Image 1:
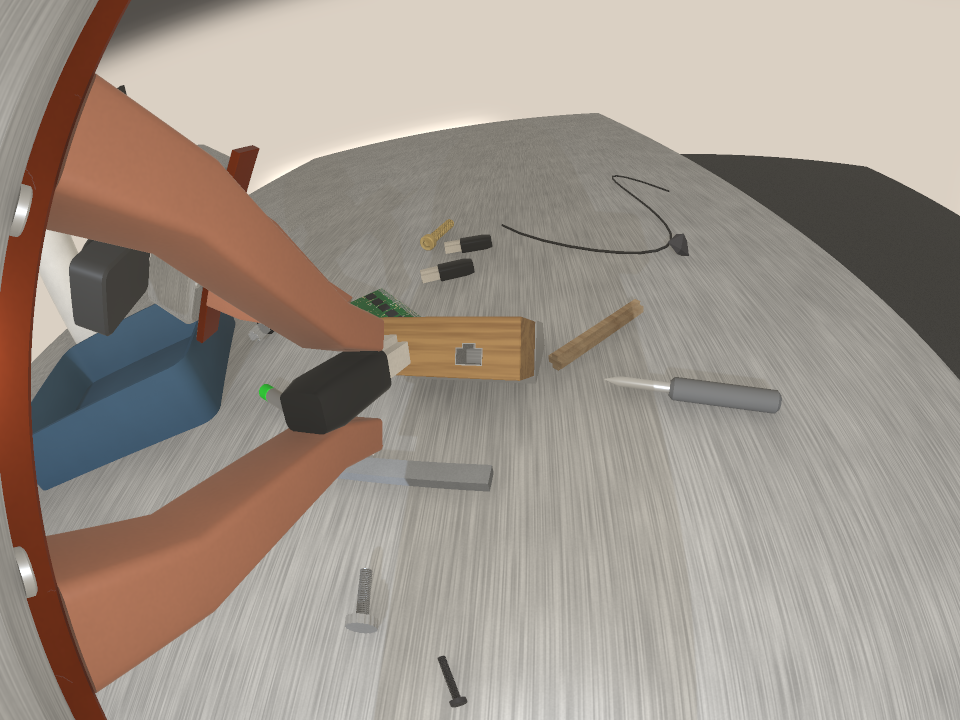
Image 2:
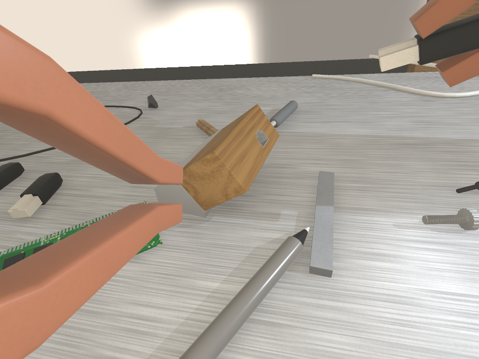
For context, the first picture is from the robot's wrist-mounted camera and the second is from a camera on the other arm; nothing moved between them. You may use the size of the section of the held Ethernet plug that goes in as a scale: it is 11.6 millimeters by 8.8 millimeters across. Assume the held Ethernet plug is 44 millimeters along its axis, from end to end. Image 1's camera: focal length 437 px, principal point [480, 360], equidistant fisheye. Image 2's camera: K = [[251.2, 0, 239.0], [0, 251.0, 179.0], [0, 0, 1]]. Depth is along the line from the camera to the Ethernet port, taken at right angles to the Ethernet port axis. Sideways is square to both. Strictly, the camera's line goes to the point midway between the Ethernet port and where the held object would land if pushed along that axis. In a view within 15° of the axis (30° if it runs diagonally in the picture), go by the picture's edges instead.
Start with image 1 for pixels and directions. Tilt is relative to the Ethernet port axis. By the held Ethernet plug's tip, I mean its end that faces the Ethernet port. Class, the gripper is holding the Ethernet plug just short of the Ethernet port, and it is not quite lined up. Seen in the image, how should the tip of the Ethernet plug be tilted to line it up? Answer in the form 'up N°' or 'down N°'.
down 17°
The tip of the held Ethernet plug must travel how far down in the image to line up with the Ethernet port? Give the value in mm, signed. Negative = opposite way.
2.6
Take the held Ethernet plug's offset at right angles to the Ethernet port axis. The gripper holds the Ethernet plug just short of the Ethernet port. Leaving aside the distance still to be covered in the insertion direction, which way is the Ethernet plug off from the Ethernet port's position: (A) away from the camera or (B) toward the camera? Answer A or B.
B
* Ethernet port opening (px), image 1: [468, 356]
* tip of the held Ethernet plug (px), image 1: [392, 352]
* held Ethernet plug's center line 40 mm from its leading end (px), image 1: [312, 406]
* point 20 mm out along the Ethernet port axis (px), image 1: [453, 357]
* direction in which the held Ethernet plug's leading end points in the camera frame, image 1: [0.28, -0.32, 0.91]
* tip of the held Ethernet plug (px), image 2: [379, 62]
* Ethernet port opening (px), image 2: [262, 138]
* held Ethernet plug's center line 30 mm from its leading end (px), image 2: [459, 37]
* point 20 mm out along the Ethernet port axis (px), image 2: [287, 124]
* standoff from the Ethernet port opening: 76.3 mm
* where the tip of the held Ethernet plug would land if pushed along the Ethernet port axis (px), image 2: [260, 134]
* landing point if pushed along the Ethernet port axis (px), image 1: [471, 350]
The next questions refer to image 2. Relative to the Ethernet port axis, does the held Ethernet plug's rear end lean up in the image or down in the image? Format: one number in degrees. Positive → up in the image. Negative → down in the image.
-16
